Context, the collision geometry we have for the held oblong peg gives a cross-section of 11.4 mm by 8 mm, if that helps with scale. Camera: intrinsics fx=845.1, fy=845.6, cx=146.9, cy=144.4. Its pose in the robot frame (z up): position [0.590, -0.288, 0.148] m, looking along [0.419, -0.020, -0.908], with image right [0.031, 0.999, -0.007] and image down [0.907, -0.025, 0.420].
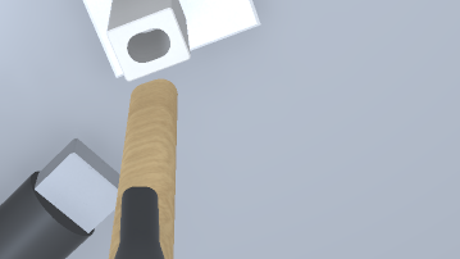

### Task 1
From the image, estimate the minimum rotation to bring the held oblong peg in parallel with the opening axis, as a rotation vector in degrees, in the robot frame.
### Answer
[-2, -4, 0]

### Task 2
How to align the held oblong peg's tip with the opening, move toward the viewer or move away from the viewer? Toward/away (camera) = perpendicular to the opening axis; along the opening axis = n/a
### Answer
Toward

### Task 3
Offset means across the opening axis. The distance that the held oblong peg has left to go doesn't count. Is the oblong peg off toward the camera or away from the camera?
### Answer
away from the camera

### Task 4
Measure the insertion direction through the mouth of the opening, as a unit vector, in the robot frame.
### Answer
[0.00, 0.00, -1.00]

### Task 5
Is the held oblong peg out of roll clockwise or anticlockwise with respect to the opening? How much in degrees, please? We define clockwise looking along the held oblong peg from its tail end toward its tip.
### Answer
0°

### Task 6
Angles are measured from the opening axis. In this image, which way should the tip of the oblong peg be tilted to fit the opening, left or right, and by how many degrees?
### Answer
Left, 2 degrees

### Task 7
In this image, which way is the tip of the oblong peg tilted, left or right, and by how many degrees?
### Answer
Right, 2 degrees

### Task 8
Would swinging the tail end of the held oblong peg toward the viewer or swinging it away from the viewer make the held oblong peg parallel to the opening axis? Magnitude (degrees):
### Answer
5° toward

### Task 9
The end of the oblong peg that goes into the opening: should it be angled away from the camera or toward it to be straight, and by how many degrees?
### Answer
Away from the camera, 5°

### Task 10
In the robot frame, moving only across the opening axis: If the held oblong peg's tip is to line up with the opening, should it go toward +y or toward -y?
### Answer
-y

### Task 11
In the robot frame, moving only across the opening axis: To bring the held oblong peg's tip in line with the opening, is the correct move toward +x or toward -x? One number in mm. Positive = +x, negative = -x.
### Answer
-4.0

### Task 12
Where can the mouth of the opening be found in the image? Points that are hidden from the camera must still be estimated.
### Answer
(148, 45)

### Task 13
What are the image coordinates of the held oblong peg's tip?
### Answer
(154, 95)

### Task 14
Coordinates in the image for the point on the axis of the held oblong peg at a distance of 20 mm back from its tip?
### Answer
(150, 136)

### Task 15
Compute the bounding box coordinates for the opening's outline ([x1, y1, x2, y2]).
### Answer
[127, 28, 170, 62]

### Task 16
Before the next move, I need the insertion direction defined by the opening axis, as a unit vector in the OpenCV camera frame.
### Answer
[0.01, -0.42, 0.91]

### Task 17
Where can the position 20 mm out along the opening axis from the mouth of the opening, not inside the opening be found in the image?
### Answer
(148, 71)

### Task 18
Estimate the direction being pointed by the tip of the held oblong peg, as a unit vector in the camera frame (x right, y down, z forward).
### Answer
[0.04, -0.49, 0.87]

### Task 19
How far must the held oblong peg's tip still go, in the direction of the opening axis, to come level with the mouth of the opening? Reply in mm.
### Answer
25.4 mm

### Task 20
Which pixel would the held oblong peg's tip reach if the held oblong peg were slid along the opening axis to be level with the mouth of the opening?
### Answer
(154, 60)

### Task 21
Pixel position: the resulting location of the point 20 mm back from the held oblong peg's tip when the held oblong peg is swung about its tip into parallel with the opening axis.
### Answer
(154, 129)

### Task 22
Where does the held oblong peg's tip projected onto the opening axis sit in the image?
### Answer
(148, 79)

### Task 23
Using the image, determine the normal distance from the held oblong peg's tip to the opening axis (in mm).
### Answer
4.2
